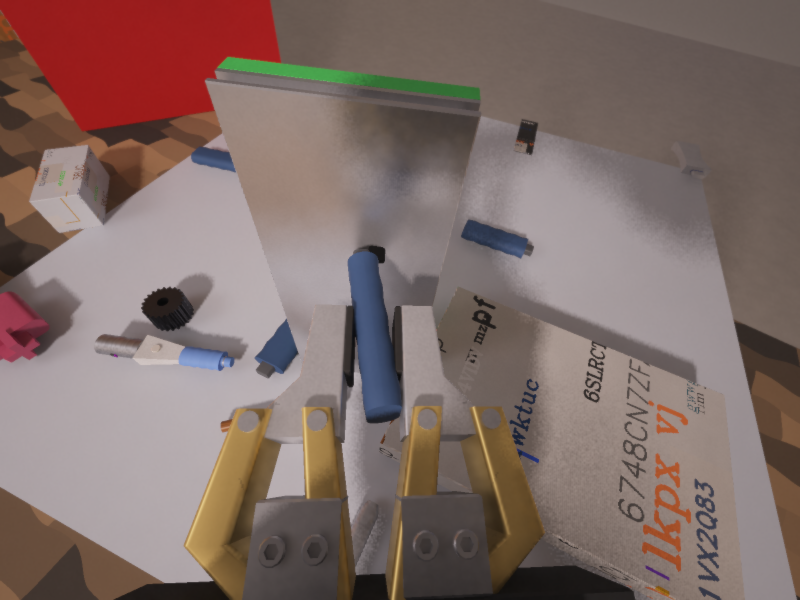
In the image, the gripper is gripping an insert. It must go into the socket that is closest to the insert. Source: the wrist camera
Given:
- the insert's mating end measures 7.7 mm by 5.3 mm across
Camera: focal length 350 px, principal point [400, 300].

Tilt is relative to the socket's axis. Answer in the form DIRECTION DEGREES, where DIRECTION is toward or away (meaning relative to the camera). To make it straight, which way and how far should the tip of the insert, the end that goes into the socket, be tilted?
away 2
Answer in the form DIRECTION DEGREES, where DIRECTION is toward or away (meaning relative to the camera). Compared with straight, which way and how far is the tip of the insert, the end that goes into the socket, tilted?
toward 2
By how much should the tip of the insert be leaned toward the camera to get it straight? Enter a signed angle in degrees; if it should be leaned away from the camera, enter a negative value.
-2°
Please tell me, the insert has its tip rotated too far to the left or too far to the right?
Too far to the left.
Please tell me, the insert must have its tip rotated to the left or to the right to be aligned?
To the right.
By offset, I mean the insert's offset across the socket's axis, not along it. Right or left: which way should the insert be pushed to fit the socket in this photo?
It should be pushed to the right.
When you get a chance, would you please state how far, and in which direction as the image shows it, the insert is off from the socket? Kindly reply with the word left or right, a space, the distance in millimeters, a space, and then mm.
left 4.9 mm
